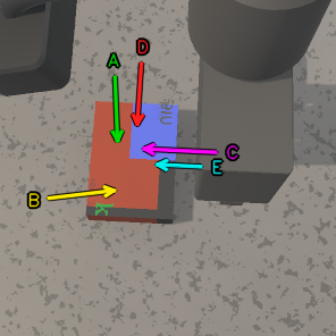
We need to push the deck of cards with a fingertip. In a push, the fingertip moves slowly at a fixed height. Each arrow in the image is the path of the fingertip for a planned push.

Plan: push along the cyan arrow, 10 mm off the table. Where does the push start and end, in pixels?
From [200, 166] to [157, 164]

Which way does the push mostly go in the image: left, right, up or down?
left

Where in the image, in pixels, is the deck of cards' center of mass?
[133, 162]

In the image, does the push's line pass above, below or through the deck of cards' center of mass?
Through it

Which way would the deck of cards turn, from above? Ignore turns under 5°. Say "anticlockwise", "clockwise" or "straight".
straight
